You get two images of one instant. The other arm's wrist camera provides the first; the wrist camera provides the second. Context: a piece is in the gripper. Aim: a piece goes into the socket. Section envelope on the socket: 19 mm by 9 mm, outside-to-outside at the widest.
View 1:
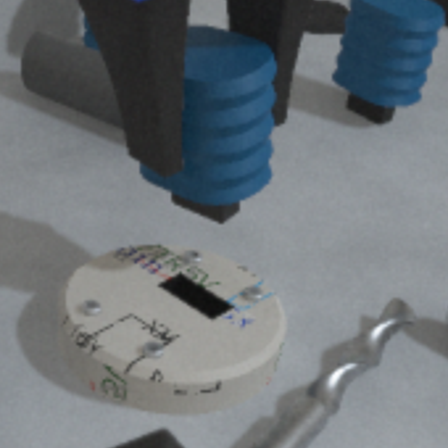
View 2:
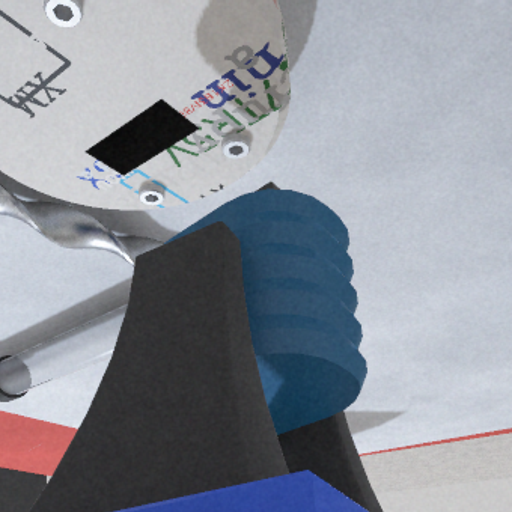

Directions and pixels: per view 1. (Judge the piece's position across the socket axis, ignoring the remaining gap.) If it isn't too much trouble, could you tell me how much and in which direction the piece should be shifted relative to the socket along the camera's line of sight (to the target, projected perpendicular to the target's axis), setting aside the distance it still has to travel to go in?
17.7 mm toward the camera

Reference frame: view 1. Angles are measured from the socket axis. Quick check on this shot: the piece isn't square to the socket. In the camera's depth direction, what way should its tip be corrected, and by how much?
Toward the camera, 3°

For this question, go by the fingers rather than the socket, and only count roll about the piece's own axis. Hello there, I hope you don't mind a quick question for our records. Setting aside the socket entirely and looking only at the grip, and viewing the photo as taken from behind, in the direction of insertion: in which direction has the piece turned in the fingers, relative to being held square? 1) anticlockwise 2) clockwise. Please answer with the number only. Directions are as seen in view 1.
1

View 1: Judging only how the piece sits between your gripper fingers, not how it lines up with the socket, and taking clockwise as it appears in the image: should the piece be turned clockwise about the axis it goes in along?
Yes

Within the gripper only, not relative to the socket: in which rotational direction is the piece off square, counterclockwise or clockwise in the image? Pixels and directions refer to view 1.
Counterclockwise

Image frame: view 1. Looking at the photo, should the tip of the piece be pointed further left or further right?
It should be pointed further left.
